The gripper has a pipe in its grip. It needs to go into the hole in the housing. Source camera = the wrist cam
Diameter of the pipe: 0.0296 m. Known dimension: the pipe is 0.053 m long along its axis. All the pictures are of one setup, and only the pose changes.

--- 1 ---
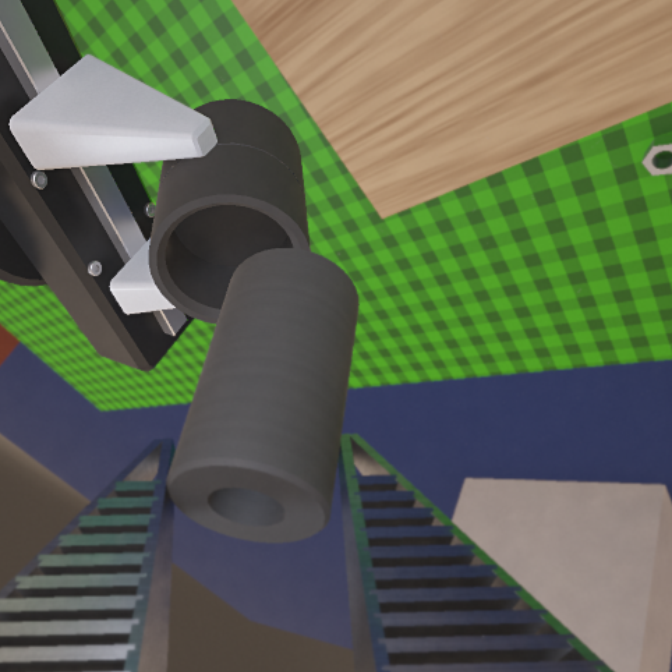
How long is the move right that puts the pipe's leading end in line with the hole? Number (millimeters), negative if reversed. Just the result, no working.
-15.0

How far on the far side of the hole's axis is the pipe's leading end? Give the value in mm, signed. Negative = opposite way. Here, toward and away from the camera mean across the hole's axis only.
-8.8

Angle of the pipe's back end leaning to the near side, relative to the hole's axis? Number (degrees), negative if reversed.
-2.0

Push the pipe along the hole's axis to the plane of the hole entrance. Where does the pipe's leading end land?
[289, 237]

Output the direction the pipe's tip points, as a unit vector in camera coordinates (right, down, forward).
[0.18, -0.80, 0.57]

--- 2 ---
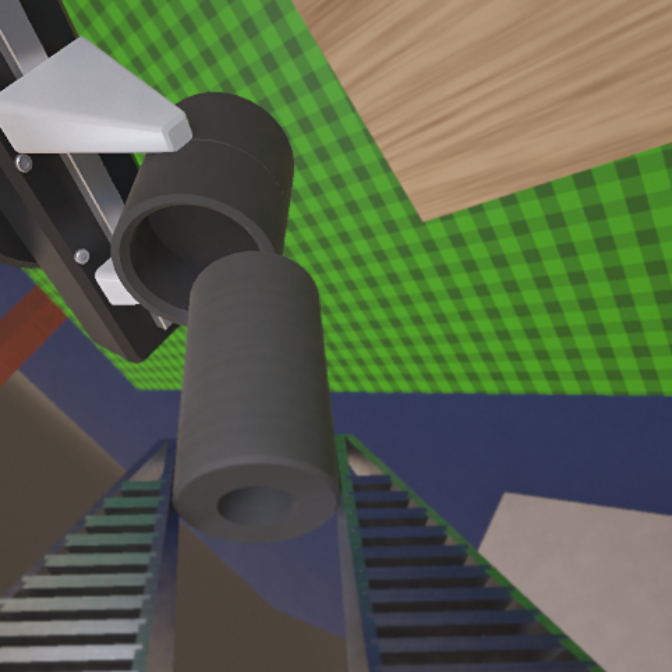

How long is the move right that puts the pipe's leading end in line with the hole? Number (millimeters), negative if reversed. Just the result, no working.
-15.5

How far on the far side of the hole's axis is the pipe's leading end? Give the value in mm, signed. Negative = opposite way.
-6.9

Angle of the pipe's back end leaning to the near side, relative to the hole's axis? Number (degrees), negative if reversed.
3.0

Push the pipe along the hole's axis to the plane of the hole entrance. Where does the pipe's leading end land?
[261, 262]

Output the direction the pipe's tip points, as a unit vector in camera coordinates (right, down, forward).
[-0.02, -0.79, 0.62]

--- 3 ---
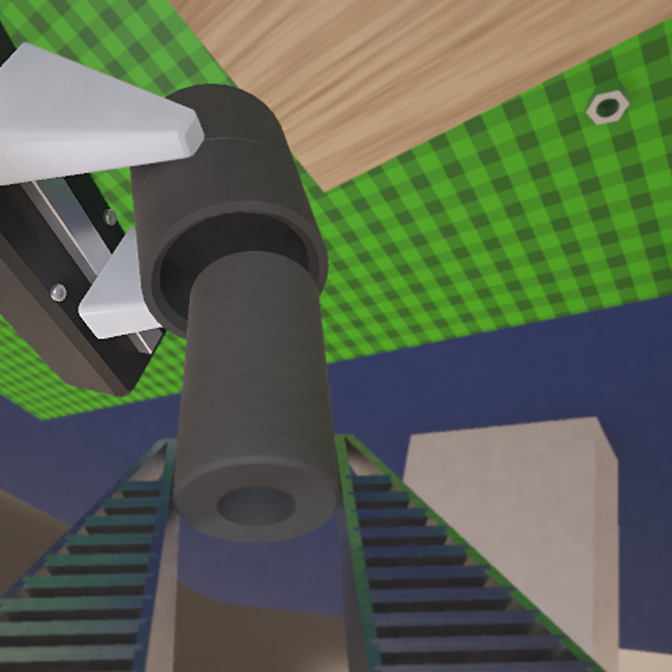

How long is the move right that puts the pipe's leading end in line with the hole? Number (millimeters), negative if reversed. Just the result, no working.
-2.8

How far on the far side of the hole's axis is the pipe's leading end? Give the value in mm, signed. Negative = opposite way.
5.3

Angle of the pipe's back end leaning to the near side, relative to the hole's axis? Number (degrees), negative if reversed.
4.1

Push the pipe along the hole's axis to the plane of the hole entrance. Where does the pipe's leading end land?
[252, 296]

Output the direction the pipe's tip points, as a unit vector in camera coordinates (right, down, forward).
[-0.02, -0.79, 0.62]

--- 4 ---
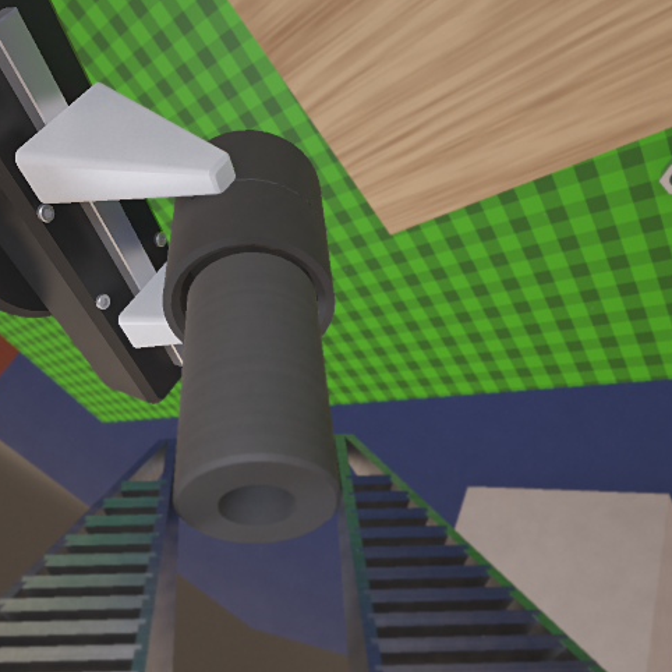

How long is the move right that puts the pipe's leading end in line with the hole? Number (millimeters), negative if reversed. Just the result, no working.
-0.7

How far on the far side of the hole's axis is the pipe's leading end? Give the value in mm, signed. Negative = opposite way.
-7.1

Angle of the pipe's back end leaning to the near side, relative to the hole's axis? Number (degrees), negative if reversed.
0.8

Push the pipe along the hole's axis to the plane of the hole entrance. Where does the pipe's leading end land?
[251, 286]

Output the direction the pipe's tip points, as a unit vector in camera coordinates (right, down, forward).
[-0.03, -0.78, 0.63]

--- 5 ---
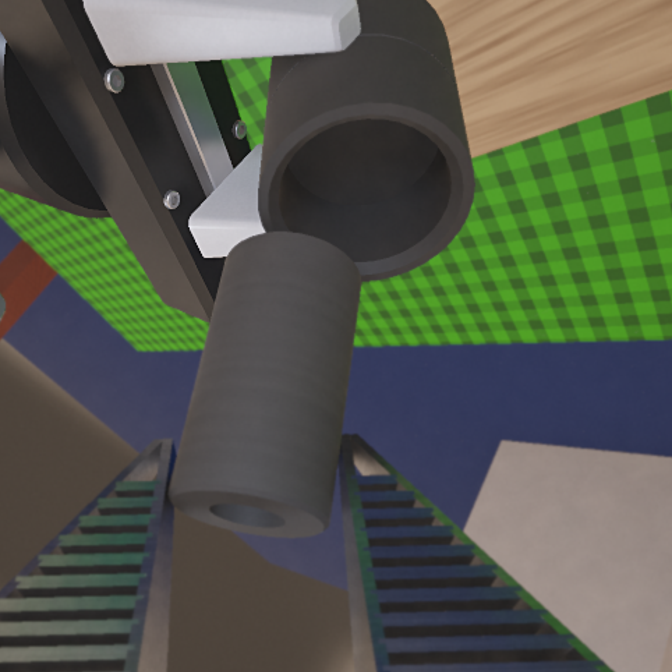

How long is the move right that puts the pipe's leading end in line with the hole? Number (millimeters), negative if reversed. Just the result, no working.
14.5

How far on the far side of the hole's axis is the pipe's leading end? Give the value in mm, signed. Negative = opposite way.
14.0

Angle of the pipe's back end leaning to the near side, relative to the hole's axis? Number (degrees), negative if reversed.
-7.9

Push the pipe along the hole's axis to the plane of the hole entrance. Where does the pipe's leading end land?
[293, 259]

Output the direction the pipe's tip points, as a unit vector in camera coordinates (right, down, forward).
[0.17, -0.90, 0.40]

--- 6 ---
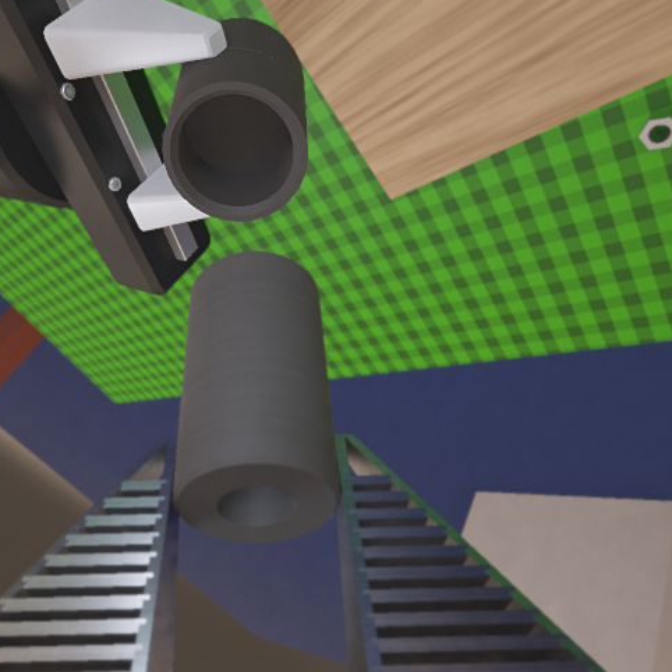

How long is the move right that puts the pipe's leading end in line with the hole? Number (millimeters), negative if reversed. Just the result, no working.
-7.5

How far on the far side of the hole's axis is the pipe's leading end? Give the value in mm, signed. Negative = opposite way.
1.3

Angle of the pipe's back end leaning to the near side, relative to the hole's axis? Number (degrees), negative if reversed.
-1.1

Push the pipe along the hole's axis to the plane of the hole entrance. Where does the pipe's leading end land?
[260, 164]

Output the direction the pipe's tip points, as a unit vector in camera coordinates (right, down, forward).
[-0.02, -0.79, 0.62]

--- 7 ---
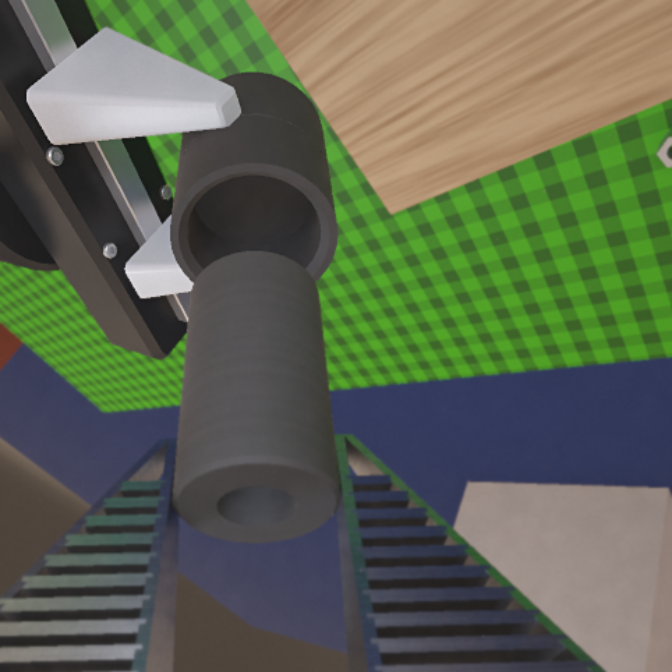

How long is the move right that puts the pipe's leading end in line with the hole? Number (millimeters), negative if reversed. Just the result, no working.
0.0

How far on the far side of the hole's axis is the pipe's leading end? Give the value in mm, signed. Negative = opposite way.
0.0

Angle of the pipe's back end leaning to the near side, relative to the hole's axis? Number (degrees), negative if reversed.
0.0

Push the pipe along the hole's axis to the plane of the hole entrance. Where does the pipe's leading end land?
[254, 241]

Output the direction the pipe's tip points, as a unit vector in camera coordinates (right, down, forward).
[-0.02, -0.79, 0.62]

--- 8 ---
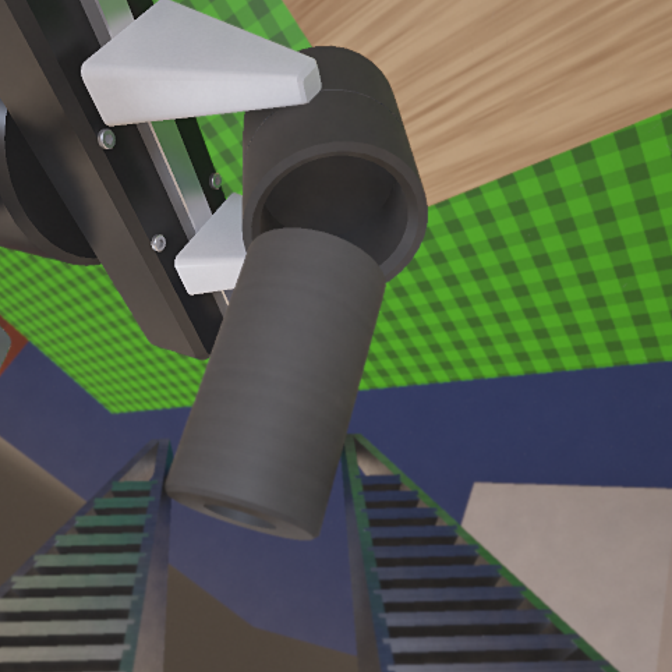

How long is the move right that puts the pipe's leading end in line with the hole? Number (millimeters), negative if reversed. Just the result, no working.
5.2

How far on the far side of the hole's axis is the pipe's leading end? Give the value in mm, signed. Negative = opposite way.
-3.0

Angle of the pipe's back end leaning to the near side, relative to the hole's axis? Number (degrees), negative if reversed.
-17.0

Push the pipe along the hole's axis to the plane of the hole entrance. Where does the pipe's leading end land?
[310, 223]

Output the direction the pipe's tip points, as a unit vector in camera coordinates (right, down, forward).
[0.29, -0.91, 0.29]
